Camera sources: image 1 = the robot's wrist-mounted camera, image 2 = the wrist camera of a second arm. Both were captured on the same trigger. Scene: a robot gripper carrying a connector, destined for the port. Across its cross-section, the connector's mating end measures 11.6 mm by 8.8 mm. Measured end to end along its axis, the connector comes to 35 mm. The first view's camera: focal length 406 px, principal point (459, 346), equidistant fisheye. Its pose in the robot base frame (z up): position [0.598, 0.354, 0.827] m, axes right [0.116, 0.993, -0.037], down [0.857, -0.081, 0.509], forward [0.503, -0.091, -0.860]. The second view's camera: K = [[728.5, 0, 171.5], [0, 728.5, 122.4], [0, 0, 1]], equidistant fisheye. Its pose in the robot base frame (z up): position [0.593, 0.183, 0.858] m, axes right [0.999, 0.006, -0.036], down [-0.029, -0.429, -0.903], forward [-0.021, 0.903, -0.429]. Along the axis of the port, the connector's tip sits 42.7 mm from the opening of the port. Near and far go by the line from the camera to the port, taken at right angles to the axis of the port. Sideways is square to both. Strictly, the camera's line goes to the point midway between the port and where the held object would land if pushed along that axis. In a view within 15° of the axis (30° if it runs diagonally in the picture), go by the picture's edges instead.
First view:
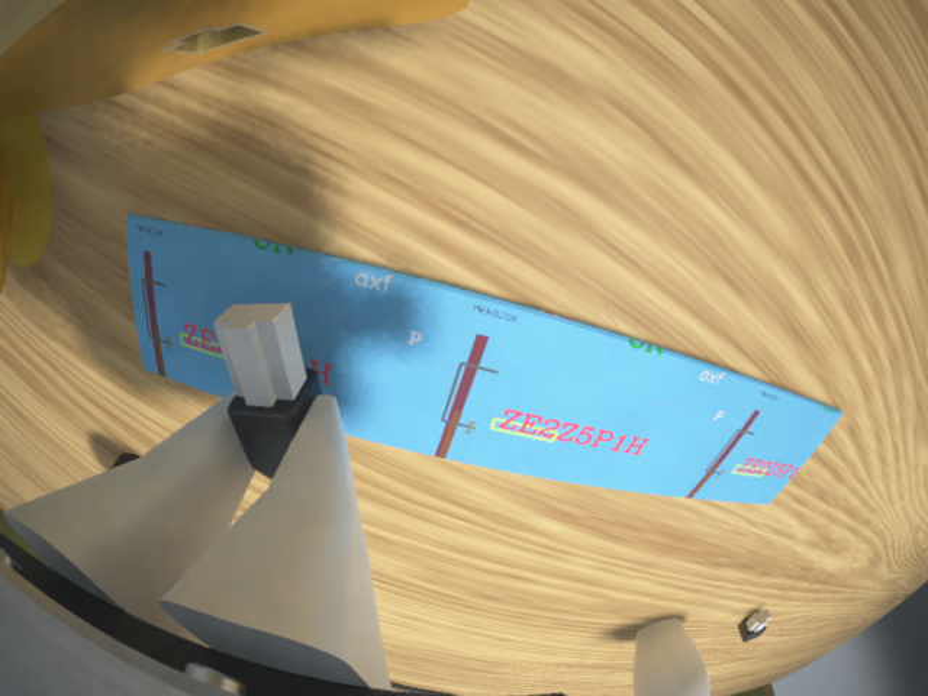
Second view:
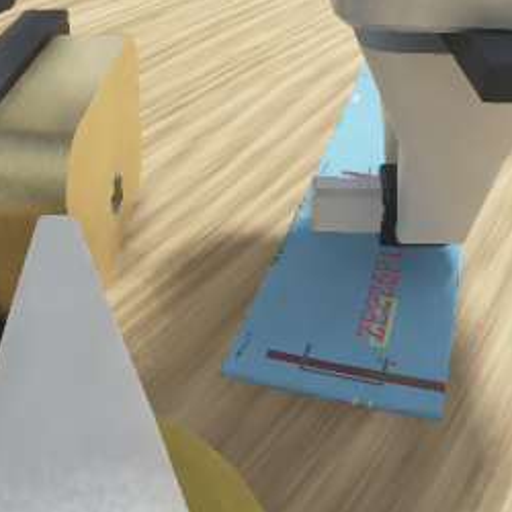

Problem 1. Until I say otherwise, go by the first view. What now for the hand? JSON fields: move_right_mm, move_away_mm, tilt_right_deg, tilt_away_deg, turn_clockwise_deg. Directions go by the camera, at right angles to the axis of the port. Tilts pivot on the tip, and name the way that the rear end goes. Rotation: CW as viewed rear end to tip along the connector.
{"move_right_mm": 0.0, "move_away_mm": 0.0, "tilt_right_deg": 0, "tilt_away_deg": 0, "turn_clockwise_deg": 0}
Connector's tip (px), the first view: (251, 311)
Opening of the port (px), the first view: (216, 39)
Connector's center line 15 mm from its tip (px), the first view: (272, 388)
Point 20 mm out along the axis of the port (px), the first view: (225, 170)
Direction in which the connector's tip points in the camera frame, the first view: [0.00, -0.86, -0.51]
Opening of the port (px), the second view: (116, 198)
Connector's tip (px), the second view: (311, 203)
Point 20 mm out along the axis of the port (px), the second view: (207, 201)
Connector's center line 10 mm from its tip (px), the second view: (357, 204)
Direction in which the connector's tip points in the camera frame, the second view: [-0.99, -0.02, 0.13]
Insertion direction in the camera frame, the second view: [-0.99, -0.02, 0.12]
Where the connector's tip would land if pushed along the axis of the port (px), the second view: (117, 198)
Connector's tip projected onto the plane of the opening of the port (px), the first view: (216, 39)
